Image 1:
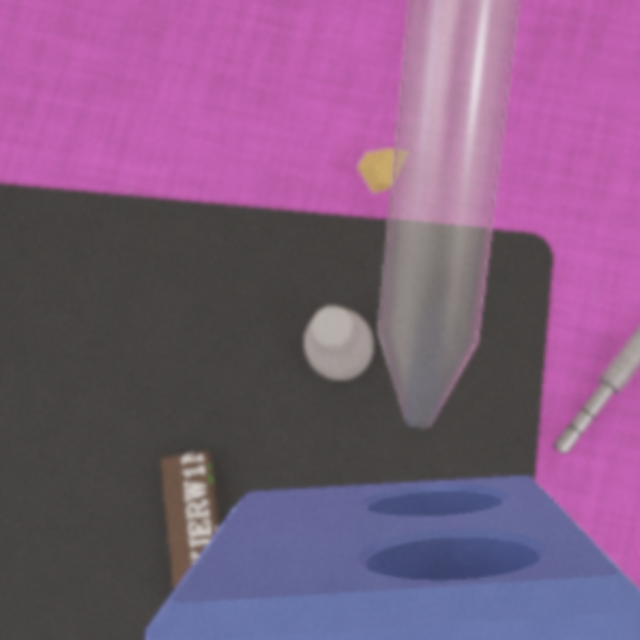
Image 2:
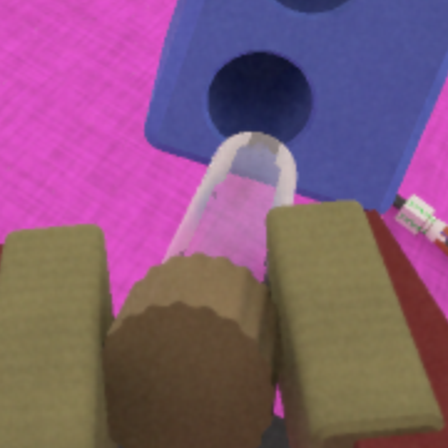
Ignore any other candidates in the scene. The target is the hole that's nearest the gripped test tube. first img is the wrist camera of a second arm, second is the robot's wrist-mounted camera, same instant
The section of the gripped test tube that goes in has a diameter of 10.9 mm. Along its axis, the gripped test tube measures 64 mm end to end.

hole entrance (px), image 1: (434,499)
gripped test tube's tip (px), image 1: (418,424)
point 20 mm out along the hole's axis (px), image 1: (425,312)
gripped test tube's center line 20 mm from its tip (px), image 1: (438,240)
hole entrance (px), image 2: (259,103)
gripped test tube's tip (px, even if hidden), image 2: (260,153)
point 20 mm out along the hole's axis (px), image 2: (261,166)
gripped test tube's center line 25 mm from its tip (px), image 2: (240,214)
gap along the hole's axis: 7.8 mm
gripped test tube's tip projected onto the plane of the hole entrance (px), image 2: (259,129)
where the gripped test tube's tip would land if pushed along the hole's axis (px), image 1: (421,493)

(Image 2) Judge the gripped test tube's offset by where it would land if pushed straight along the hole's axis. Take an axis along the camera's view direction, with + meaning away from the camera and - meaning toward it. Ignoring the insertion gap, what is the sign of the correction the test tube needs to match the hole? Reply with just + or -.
-

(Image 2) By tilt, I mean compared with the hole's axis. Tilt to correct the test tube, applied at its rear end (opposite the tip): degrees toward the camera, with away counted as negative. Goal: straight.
-10°

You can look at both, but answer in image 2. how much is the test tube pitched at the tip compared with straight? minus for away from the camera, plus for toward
-10°

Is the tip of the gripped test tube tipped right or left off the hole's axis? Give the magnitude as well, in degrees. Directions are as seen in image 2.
6 degrees right

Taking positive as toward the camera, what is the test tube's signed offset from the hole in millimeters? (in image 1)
-3.6 mm
